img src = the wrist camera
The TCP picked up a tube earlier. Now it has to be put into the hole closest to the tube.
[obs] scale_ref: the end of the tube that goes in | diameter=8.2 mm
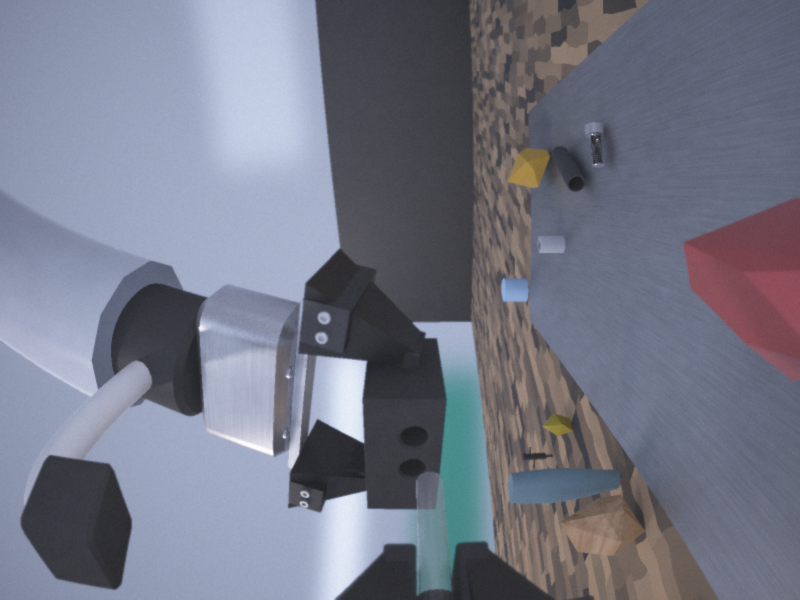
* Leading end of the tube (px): (429, 479)
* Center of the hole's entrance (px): (414, 438)
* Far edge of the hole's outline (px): (415, 448)
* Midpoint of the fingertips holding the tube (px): (434, 563)
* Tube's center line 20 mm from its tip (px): (432, 527)
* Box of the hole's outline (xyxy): [400, 427, 428, 448]
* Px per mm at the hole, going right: 2.7
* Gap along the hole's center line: 24.6 mm
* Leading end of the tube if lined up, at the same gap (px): (416, 487)
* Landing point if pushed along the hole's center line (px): (425, 430)
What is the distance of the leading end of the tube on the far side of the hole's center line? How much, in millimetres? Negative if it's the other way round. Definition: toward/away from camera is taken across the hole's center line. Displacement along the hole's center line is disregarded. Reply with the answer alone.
-3.3
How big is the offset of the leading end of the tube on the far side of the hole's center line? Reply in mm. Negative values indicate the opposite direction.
-3.3
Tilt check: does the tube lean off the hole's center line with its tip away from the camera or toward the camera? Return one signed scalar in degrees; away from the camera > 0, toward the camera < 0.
3
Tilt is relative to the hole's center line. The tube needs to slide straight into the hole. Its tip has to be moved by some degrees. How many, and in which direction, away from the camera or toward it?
3 degrees, toward the camera.
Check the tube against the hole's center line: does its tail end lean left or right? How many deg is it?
0°
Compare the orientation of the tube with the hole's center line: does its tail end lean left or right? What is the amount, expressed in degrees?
0°
